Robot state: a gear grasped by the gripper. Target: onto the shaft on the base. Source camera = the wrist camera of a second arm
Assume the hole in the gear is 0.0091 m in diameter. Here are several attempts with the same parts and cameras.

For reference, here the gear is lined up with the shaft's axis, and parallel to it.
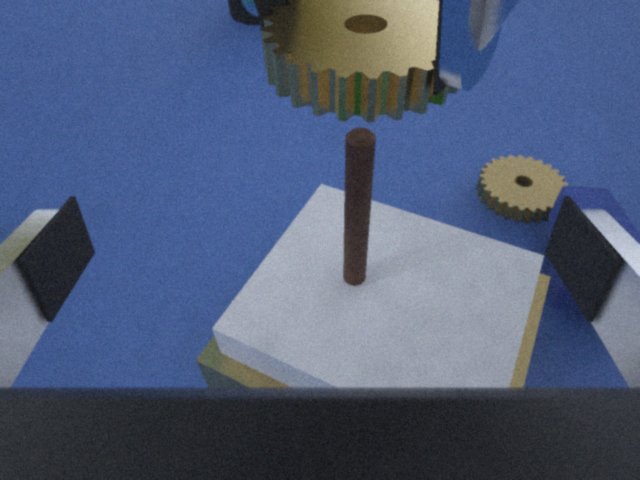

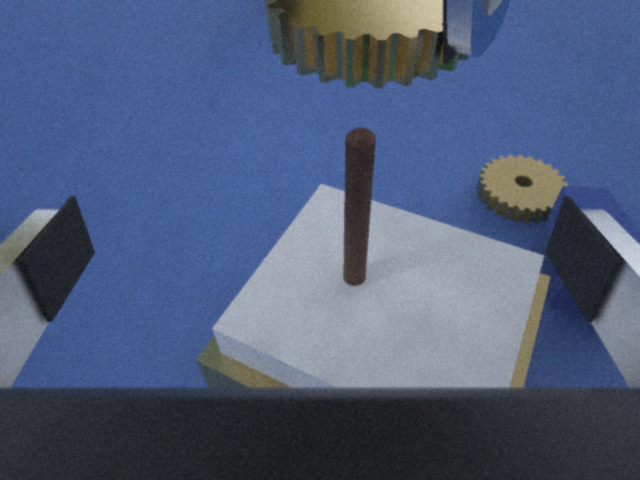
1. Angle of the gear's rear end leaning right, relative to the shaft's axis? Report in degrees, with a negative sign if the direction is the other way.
0

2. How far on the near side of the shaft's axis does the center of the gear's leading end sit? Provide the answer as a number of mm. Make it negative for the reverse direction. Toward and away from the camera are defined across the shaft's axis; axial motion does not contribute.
-2.4

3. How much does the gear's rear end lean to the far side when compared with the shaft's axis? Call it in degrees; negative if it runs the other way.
0
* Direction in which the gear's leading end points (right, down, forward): [0.03, 0.67, 0.74]

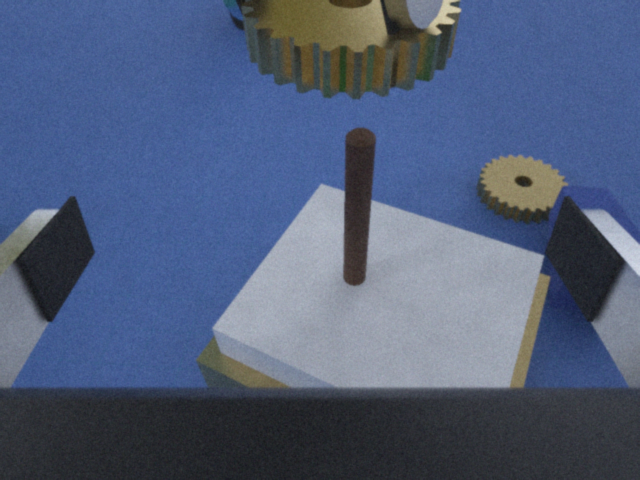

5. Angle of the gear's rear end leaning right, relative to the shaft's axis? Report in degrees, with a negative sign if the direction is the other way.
1

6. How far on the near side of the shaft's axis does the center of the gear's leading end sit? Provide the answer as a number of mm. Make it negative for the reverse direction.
-0.5

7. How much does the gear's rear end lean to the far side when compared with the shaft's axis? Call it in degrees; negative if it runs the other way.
0
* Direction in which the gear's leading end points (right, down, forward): [0.01, 0.66, 0.75]

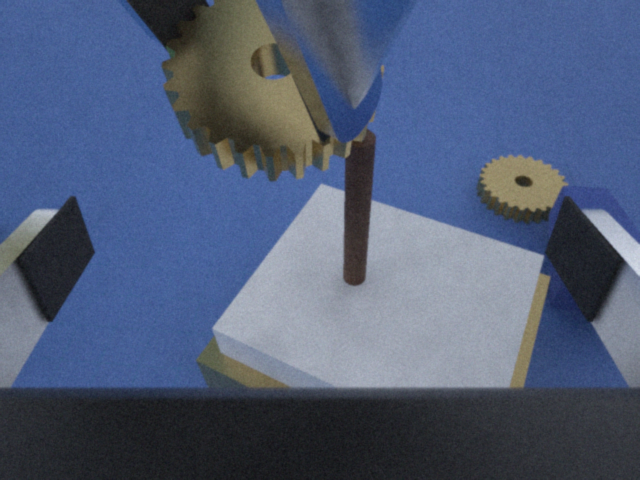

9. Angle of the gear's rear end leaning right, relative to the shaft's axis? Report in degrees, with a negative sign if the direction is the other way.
2

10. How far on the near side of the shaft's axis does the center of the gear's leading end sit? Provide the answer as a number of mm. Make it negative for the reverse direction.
7.0

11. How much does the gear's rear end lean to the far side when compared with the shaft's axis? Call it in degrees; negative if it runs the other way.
-20
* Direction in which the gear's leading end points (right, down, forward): [-0.02, 0.37, 0.93]

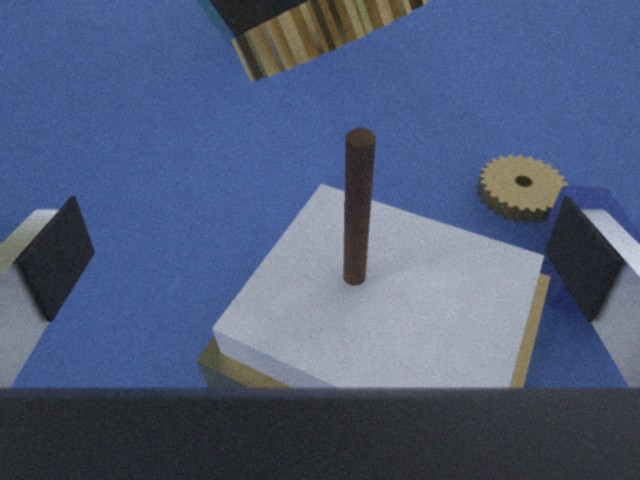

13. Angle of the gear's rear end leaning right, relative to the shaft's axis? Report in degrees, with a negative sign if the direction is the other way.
-23

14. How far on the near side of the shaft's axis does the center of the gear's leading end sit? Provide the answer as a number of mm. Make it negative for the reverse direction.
-4.3

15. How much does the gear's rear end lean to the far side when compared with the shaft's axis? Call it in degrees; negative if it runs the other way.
21
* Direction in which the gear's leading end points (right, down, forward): [0.40, 0.83, 0.40]

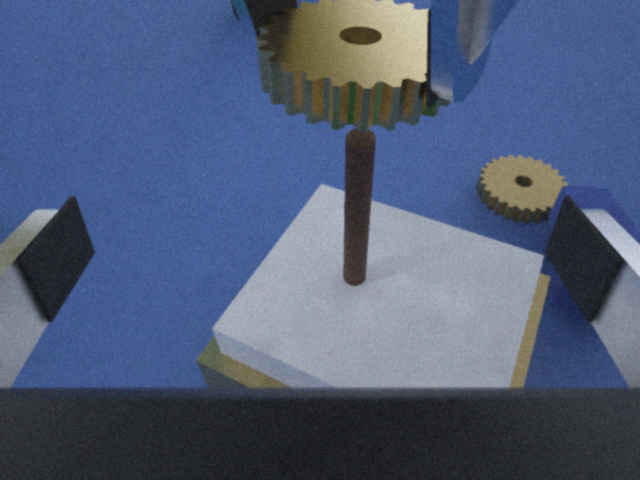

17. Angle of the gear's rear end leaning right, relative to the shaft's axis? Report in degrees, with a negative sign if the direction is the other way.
2

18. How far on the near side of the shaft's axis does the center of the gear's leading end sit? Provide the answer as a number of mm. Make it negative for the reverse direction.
0.8

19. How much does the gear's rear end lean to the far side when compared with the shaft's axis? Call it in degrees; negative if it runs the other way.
2
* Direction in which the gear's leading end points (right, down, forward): [-0.01, 0.69, 0.73]

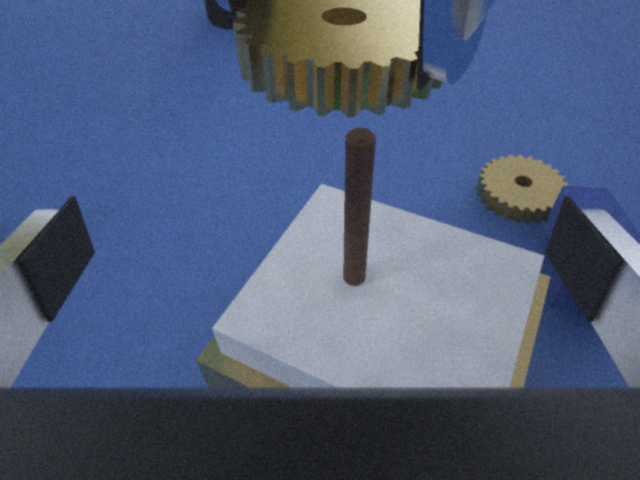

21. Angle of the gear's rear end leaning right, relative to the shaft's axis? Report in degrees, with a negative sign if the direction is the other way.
1

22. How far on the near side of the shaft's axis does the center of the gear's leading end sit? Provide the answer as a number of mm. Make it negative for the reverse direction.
4.5

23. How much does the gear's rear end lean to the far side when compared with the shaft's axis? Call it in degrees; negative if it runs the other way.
2
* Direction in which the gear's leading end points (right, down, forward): [0.00, 0.69, 0.72]
